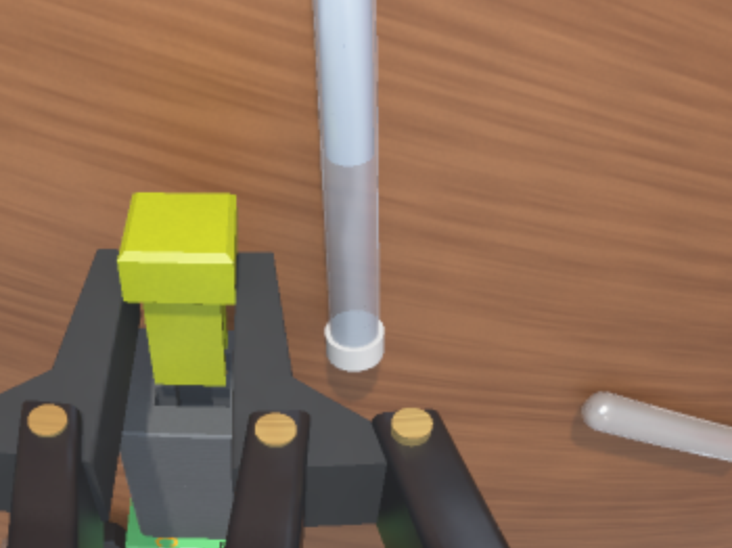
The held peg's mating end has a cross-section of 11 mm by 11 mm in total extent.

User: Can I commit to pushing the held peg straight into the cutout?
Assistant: Yes. It's lined up and straight, so slide it straight in.

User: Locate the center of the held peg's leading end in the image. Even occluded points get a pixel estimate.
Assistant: [192, 361]

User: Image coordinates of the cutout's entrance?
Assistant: [193, 379]

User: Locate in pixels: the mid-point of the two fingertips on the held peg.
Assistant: [187, 286]

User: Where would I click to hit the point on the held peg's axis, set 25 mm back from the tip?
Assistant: [181, 245]

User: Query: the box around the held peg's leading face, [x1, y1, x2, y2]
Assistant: [159, 338, 224, 385]

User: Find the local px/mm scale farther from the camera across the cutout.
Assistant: 4.5

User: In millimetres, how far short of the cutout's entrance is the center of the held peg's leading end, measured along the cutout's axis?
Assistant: 5 mm

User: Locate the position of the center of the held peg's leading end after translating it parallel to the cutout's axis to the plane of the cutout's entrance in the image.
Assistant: [194, 379]

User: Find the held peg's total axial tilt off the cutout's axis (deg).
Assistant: 0°
